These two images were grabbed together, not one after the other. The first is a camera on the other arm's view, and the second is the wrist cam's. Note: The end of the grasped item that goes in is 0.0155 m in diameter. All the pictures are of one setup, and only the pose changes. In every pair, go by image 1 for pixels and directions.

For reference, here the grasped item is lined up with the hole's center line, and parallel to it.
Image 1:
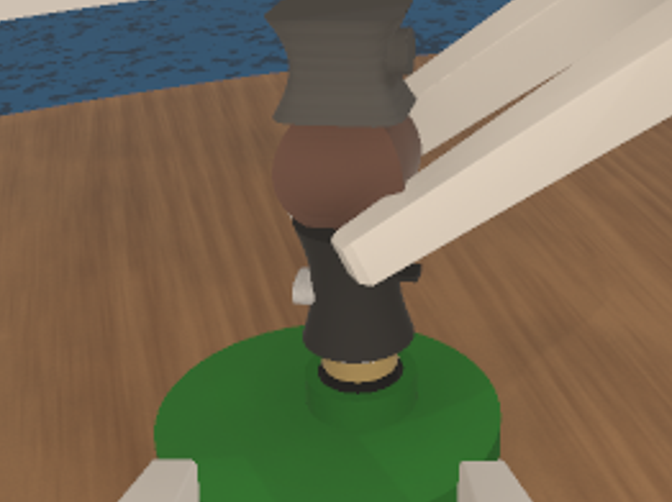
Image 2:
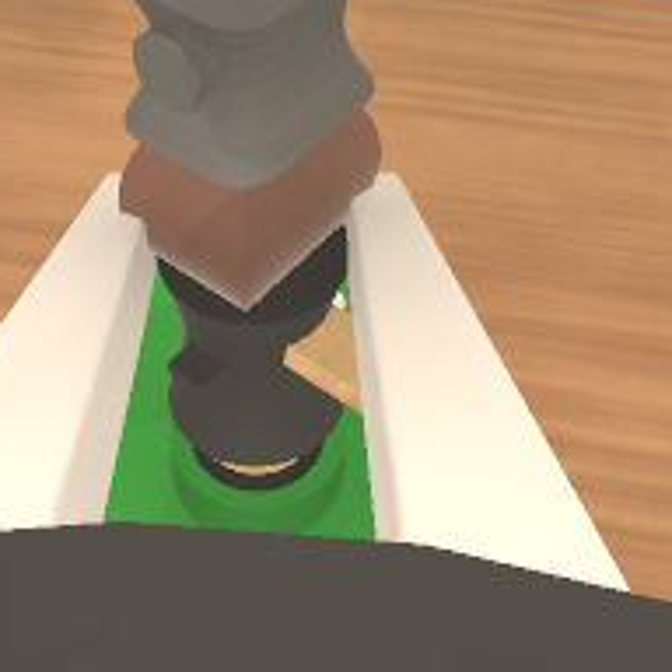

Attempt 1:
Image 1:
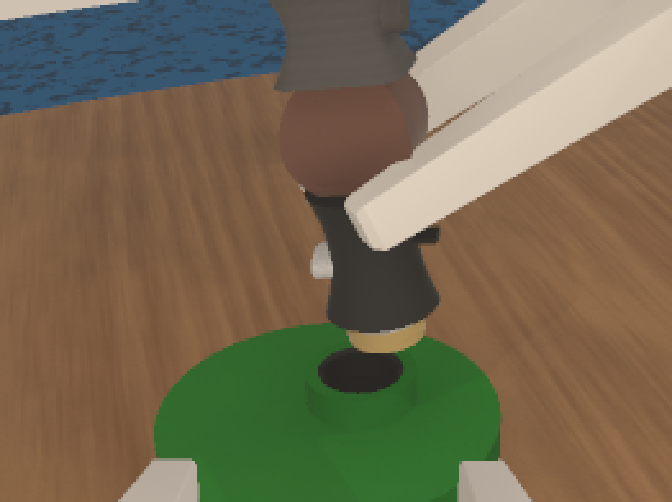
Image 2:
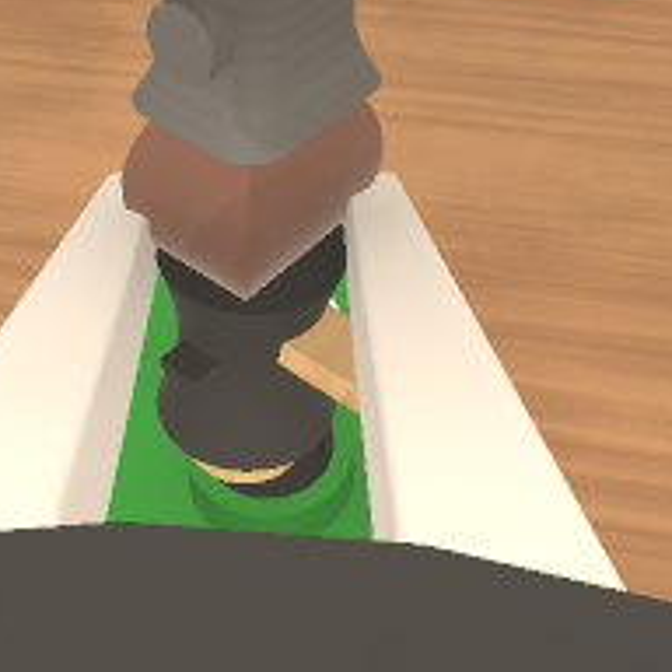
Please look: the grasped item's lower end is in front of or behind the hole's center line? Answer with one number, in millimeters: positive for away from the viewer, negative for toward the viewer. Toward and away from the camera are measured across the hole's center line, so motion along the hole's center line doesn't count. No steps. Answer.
-0.5

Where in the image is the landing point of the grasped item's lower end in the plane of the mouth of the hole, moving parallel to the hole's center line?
[388, 369]

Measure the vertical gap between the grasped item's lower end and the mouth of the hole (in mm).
8.3 mm
